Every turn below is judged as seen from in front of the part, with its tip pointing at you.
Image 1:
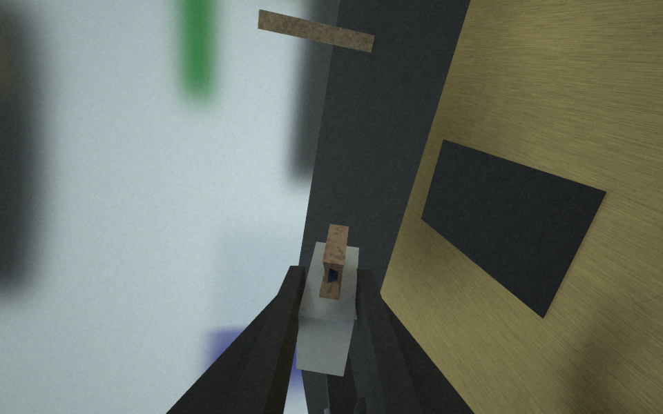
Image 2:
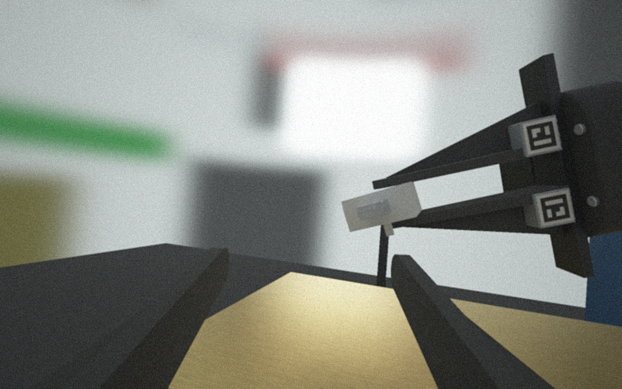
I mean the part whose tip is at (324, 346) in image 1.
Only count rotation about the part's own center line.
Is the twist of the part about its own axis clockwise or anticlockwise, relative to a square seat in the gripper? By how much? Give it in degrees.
5 degrees anticlockwise
